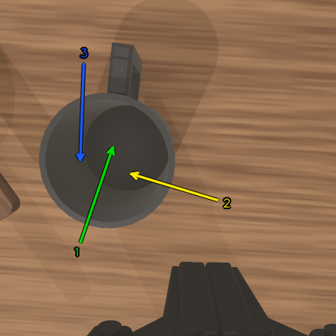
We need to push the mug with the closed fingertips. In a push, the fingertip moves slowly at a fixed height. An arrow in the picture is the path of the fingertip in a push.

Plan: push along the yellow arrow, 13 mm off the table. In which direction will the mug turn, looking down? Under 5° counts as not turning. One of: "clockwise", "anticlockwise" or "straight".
clockwise
